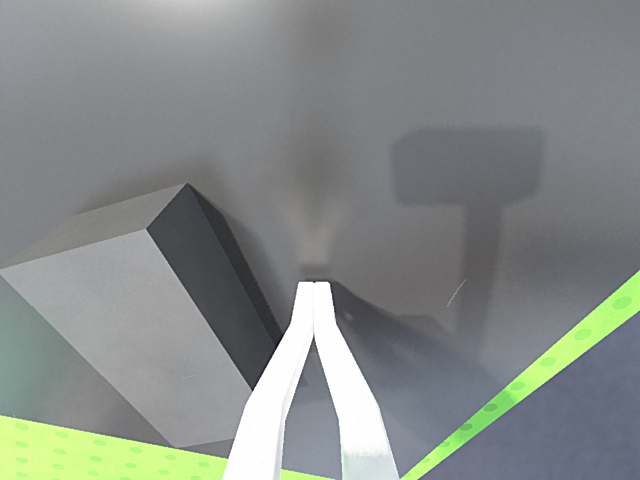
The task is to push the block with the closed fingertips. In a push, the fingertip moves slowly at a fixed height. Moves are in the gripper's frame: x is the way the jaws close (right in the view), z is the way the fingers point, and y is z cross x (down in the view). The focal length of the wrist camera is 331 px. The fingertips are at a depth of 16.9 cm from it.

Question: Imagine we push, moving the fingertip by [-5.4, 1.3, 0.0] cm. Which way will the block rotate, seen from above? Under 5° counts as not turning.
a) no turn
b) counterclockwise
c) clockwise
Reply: a
